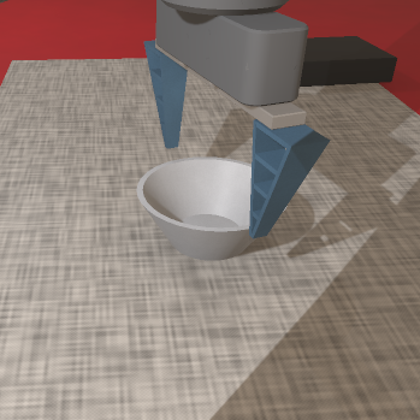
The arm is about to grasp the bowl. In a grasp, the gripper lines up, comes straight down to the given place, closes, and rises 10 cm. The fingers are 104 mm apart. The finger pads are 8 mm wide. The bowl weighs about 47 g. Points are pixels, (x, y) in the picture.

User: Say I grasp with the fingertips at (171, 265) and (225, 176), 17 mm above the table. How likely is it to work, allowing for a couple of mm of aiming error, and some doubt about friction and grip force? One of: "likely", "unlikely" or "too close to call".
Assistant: likely
